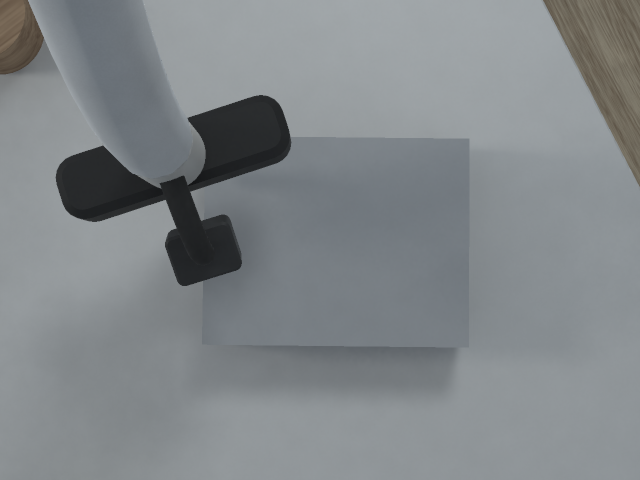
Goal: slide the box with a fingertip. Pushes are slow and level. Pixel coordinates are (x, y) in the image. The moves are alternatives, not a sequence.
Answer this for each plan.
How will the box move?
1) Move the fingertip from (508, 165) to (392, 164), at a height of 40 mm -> It slides, and turns counterclockwise by about 15° (seen from above).
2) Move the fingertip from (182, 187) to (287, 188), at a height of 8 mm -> It slides, and turns clockwise by about 15° (seen from above).
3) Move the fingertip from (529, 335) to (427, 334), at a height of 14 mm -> It slides, and turns clockwise by about 10° (seen from above).
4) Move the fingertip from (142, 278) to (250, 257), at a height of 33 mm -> It slides along with almost no turn.
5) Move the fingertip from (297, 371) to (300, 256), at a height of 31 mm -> It slides, and turns clockwise by about 15° (seen from above).
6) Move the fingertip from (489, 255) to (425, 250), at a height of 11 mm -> It slides along with almost no turn.
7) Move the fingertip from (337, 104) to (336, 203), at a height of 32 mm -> It slides along with almost no turn.
